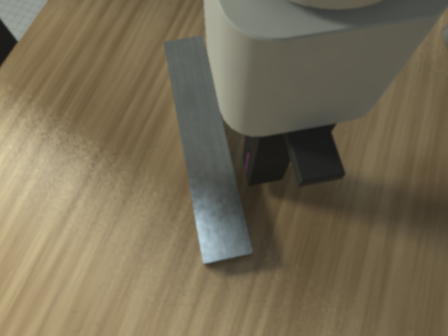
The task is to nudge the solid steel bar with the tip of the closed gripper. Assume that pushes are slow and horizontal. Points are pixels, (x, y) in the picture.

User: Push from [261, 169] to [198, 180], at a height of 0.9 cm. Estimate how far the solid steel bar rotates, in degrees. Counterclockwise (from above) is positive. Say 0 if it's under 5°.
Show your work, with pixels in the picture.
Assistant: In the picture, it goes mostly left.
The center of mass is at [203, 139].
The push's line passes below the center of mass.
Pushing left, below the center of mass, turns it clockwise.
Answer: -23
